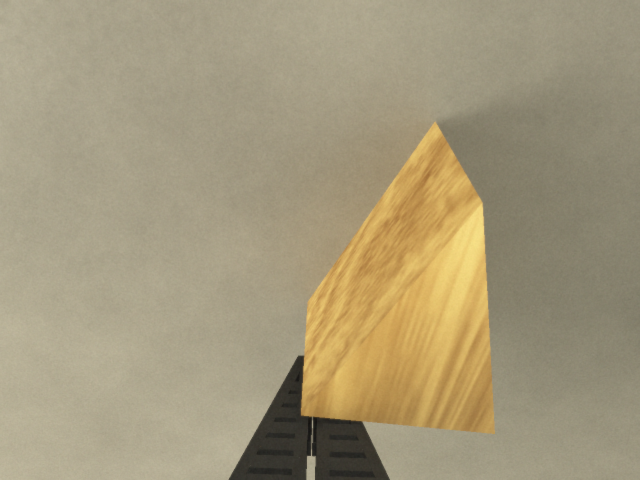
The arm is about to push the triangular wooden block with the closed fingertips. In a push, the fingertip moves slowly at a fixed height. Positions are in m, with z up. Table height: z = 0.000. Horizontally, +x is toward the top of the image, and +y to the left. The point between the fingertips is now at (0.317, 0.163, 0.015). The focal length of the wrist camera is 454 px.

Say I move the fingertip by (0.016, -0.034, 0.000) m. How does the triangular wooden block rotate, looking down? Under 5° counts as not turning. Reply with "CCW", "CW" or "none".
CCW
